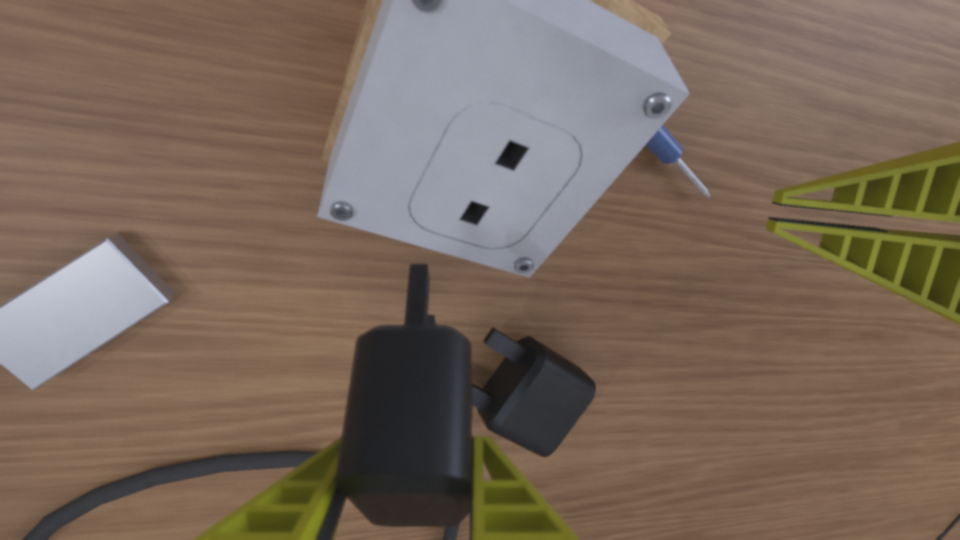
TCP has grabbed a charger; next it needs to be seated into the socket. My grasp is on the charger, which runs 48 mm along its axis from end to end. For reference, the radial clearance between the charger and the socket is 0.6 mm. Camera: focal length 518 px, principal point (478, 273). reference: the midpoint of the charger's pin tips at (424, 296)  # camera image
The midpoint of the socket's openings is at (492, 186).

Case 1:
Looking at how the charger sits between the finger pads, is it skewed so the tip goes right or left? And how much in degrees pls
0°
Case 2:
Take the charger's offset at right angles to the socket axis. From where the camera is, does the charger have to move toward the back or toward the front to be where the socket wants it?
front
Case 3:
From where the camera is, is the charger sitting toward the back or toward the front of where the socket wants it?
back
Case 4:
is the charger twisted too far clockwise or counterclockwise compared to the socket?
counterclockwise
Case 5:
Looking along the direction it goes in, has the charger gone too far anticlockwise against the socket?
Yes
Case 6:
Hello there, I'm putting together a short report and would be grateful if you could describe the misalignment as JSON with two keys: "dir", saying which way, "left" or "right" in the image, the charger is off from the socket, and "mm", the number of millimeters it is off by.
{"dir": "left", "mm": 18}
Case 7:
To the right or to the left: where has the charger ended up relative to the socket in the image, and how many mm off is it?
To the left, 18 mm
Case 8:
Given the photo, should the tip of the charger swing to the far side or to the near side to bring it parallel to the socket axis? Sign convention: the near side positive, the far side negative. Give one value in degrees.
-5
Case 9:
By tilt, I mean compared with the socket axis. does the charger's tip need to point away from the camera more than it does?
yes
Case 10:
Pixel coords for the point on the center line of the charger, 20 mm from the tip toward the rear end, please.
(418, 373)
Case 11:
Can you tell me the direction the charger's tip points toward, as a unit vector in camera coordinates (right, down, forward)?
[0.00, -0.82, 0.57]
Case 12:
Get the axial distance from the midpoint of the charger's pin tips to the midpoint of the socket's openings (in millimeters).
31
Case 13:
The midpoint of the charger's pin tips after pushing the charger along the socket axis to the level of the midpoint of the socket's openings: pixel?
(426, 208)
